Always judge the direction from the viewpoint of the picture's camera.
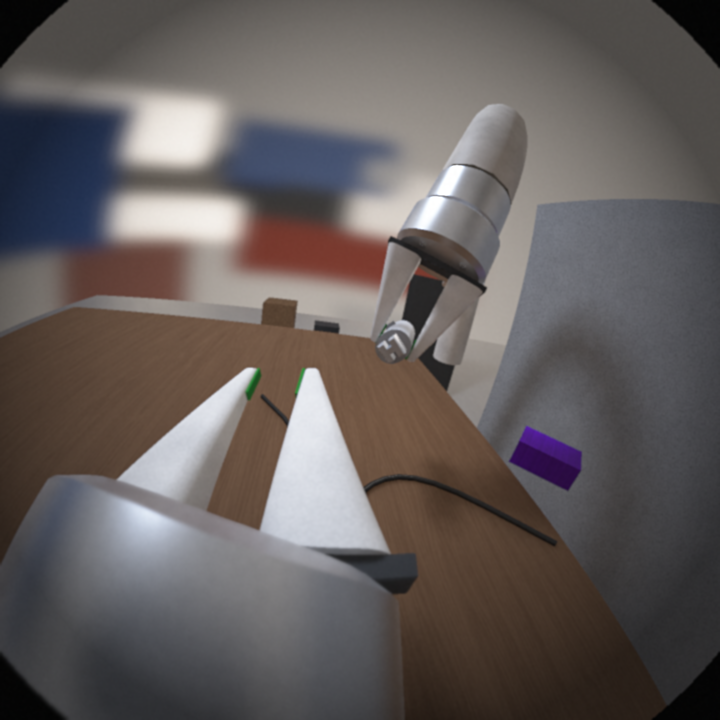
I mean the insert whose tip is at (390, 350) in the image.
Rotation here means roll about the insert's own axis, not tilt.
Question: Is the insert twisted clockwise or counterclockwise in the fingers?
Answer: Clockwise
